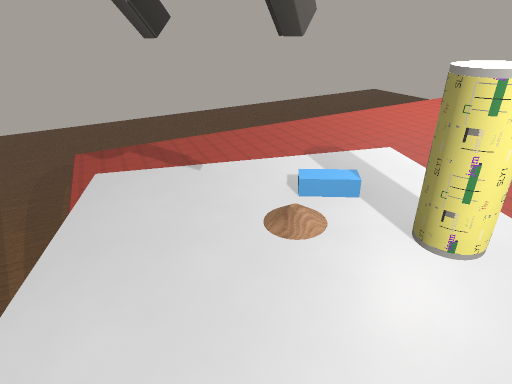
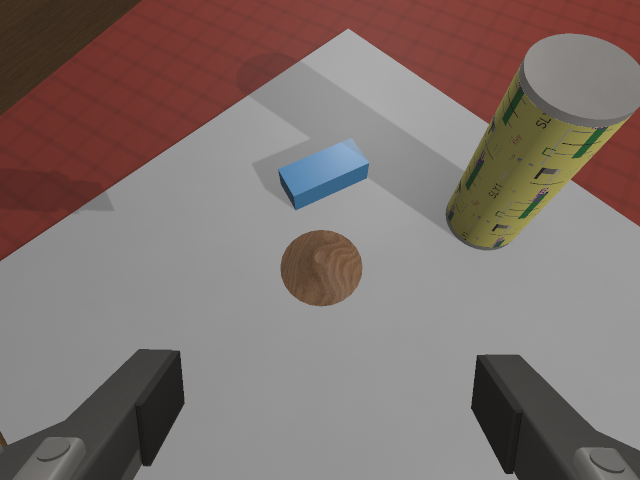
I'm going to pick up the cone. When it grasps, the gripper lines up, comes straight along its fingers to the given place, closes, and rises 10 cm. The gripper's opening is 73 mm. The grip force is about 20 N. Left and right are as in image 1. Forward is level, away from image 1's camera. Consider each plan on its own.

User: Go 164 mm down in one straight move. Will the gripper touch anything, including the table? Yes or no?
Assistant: Yes

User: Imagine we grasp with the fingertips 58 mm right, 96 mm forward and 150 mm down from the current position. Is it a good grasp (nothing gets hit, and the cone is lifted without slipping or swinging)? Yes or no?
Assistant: No
